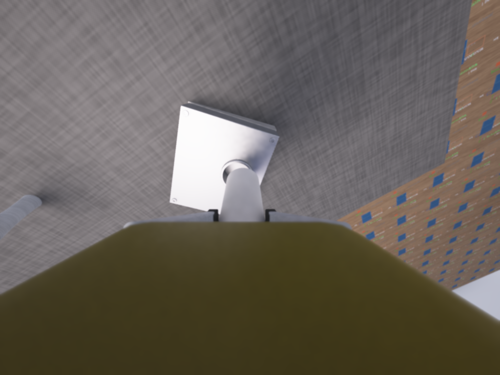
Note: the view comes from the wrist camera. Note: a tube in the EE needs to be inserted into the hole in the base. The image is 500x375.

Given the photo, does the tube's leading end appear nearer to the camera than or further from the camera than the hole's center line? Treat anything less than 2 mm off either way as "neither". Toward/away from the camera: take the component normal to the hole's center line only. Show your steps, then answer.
Leading end at [242, 182], hole at [236, 176]
Gap along the axis ≈ 26.1 mm
Pushed straight in, it lands at [243, 171]
Its miss has a component of 5.7 px nearer to the camera
Scale that way ≈ 0.85 px/mm
Offset = 5.7 / 0.85 = 6.7 mm
So: nearer
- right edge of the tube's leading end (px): [259, 183]
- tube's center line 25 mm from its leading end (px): [242, 197]
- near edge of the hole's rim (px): [237, 163]
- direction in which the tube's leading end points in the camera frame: [0.00, -0.49, 0.87]
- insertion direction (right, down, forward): [0.00, -0.49, 0.87]
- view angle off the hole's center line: 26°
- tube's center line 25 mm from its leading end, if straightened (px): [242, 197]
